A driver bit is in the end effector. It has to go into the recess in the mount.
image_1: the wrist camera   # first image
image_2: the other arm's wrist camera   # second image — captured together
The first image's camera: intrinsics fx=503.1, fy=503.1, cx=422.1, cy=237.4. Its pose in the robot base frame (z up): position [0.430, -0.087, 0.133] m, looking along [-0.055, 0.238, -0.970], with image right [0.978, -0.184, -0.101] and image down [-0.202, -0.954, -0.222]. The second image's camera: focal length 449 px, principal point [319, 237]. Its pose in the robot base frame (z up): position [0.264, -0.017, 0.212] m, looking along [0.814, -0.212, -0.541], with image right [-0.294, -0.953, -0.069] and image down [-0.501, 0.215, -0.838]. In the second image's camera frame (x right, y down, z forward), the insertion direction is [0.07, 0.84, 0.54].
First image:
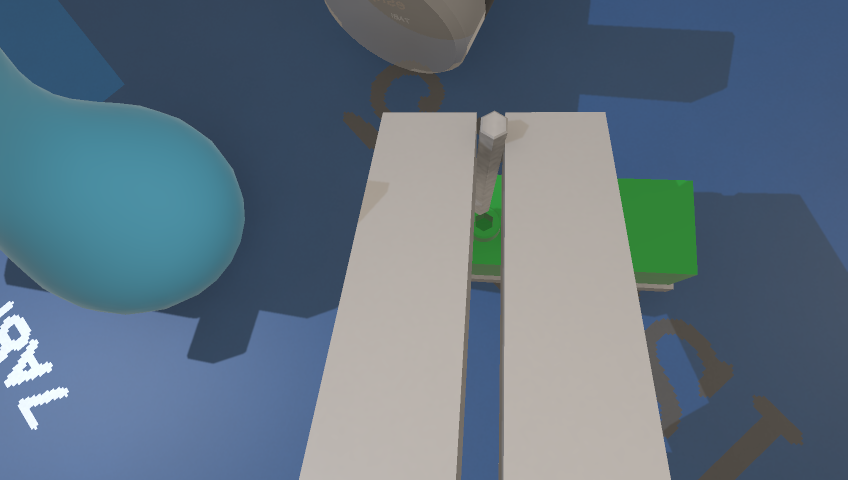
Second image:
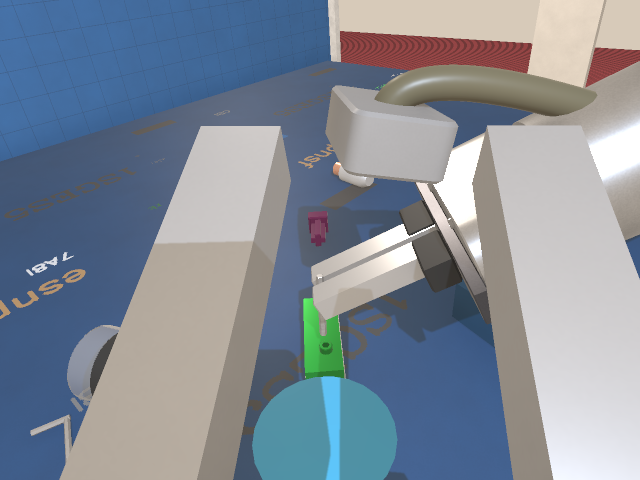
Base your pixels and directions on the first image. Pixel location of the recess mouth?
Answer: [483, 221]
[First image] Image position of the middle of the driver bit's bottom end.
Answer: [480, 206]
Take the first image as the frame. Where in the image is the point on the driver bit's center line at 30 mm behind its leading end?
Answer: [489, 151]
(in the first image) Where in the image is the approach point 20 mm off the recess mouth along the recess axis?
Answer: [485, 193]
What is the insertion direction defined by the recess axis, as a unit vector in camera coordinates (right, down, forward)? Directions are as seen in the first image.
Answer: [0.10, 0.22, 0.97]
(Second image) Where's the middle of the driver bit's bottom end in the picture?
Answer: [323, 334]
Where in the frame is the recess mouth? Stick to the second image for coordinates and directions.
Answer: [325, 344]
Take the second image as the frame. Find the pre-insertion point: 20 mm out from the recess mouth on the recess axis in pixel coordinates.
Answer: [323, 318]
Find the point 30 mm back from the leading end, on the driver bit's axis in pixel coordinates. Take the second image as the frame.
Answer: [320, 290]
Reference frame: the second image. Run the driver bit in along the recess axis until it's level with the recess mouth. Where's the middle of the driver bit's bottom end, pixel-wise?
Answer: [324, 346]
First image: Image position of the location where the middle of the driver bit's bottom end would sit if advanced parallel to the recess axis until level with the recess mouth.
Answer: [479, 218]
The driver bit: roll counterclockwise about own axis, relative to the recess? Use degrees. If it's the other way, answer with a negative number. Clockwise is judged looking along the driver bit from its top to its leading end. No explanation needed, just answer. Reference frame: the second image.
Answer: 0.6
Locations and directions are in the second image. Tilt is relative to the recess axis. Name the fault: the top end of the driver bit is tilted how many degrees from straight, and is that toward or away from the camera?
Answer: 2.0 degrees away from the camera
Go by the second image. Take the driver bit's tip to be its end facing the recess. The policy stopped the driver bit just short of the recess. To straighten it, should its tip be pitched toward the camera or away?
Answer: Its tip should be pitched away from the camera.
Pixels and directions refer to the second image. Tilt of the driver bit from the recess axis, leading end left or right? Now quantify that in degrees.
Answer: Left, 1.2°
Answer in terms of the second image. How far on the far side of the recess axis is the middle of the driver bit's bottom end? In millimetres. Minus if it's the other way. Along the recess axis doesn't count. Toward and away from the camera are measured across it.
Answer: -0.9
